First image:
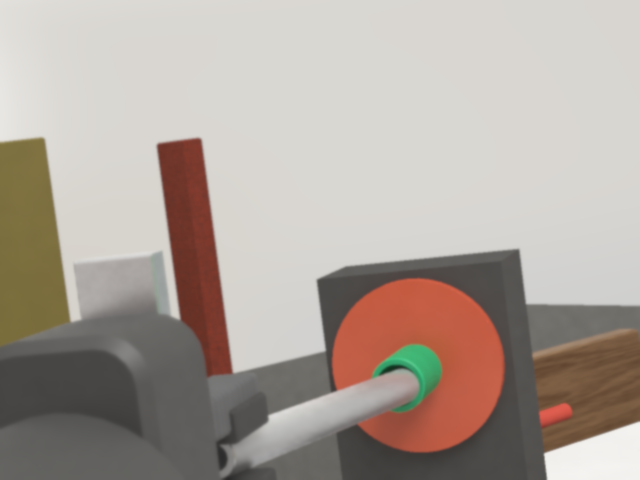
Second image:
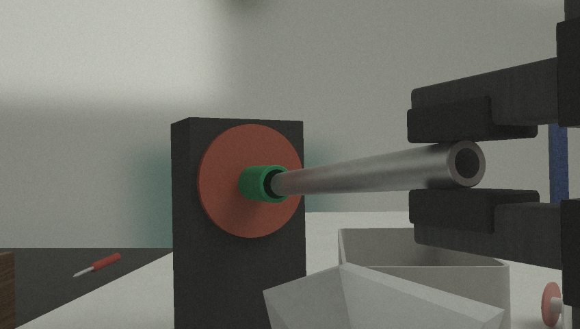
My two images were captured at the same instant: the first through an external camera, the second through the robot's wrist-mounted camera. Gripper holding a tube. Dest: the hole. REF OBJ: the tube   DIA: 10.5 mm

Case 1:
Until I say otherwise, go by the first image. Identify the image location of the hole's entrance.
(397, 385)

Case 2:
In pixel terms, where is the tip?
(403, 386)

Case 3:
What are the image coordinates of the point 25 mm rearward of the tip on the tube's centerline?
(371, 398)

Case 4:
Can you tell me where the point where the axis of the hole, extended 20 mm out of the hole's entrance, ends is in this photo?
(381, 398)

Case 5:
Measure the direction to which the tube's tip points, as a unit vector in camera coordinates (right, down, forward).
[0.42, -0.05, 0.91]

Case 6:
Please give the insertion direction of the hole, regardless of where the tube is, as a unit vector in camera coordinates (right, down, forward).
[0.29, -0.10, 0.95]

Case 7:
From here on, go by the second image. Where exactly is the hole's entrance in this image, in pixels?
(276, 184)

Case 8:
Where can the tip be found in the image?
(281, 184)

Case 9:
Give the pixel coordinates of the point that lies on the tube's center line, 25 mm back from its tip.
(302, 182)

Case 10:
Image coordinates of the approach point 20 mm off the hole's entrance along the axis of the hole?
(298, 185)

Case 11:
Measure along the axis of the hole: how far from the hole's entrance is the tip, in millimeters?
0.9 mm

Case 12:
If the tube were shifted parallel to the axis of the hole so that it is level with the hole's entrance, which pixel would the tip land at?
(280, 184)

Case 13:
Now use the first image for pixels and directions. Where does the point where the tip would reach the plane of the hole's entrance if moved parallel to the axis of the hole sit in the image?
(403, 385)

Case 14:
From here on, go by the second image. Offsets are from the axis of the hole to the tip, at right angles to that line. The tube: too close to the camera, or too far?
Too far

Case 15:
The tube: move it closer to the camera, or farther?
Closer

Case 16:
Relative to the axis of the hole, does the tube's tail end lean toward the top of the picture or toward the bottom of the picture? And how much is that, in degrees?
3° up

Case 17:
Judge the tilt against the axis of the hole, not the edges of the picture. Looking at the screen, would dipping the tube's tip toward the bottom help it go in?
No

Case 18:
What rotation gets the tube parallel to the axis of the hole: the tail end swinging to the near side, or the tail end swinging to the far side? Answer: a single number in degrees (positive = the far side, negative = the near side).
8

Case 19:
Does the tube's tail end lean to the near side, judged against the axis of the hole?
Yes

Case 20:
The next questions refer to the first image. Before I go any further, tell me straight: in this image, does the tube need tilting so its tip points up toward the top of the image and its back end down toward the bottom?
Yes
